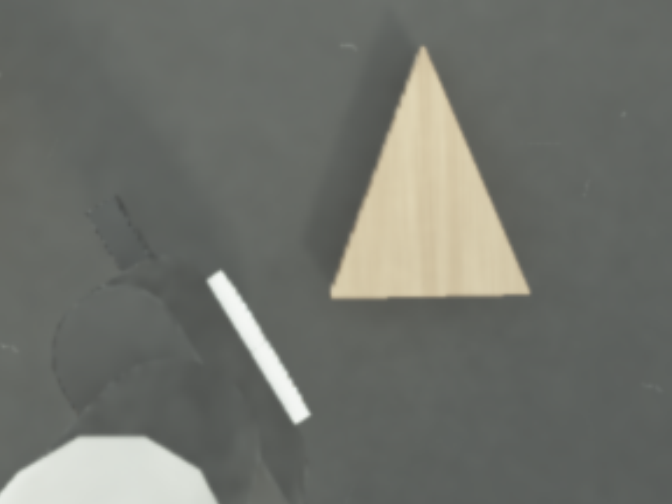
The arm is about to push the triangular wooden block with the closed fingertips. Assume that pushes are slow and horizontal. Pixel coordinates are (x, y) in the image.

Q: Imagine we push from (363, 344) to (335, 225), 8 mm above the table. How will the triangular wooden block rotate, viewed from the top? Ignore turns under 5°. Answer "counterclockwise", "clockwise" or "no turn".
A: clockwise
